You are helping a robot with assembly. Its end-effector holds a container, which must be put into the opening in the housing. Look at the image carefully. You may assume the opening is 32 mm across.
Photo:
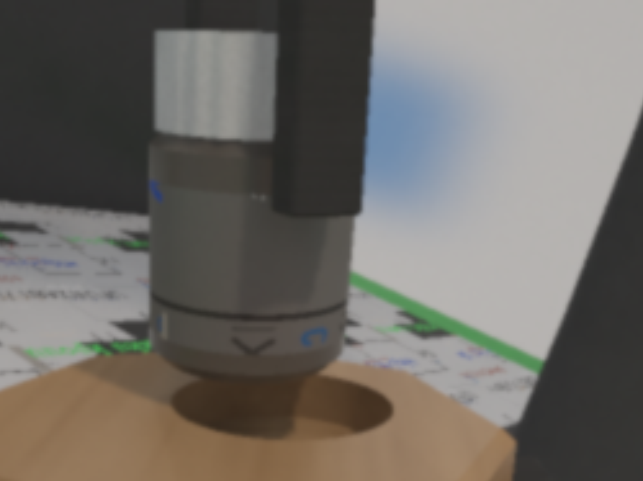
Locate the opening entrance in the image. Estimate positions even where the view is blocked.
[281, 401]
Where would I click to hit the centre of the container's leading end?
[245, 355]
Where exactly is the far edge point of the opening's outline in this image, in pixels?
[280, 371]
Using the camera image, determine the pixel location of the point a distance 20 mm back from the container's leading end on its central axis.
[251, 219]
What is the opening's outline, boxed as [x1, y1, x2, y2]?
[170, 370, 393, 440]
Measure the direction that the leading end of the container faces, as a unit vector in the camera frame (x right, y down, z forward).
[-0.03, 0.93, 0.37]
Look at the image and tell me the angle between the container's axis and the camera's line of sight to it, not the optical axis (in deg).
71
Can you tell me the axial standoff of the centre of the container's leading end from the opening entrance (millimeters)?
5.4
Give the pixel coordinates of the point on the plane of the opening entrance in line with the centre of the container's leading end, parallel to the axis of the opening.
[244, 389]
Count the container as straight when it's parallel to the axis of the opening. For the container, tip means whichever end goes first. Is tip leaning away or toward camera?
away
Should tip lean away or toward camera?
toward
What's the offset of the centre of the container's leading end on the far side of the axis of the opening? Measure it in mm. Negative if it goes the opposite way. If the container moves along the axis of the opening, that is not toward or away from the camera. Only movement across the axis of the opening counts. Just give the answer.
5.1
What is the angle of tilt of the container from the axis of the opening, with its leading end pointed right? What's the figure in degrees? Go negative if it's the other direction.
-1
